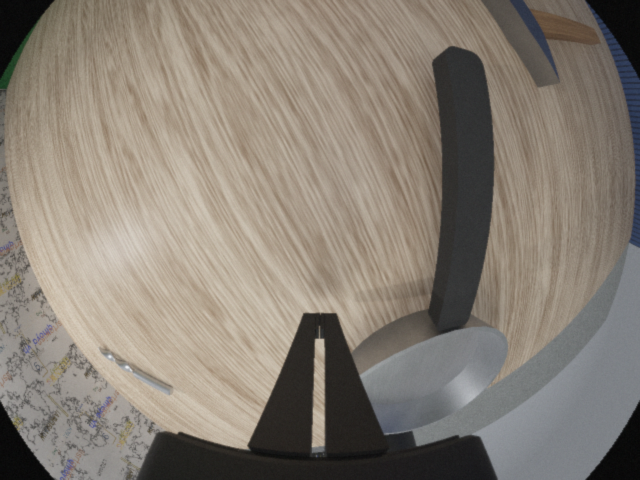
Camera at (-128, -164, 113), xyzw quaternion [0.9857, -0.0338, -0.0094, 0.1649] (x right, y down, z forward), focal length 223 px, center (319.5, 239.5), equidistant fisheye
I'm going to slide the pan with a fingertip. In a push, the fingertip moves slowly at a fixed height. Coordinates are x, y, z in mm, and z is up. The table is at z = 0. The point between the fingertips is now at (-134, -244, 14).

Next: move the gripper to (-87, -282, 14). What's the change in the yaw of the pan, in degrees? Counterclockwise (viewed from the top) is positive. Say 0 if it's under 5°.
0

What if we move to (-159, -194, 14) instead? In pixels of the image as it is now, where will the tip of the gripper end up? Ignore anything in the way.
(261, 235)
